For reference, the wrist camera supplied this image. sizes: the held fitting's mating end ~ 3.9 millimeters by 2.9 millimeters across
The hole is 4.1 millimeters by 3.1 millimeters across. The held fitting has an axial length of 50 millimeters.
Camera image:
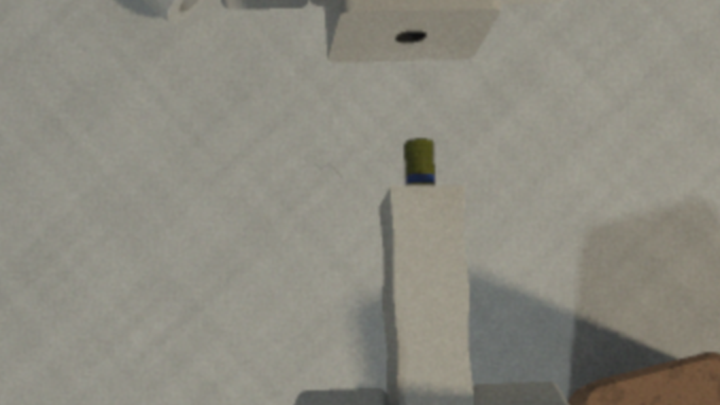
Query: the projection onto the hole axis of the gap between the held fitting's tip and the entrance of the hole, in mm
10.7 mm

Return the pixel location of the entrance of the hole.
(410, 37)

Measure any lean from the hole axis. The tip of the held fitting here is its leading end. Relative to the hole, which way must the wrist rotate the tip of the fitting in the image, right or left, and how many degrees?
Left, 2 degrees

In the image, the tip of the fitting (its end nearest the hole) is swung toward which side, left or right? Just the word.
right

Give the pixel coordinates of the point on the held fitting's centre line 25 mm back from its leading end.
(428, 396)

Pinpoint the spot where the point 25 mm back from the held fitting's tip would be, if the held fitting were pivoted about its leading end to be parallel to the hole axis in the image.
(436, 395)

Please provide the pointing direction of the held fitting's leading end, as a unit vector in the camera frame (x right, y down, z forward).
[-0.04, -1.00, 0.09]

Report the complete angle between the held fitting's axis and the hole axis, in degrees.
2 degrees
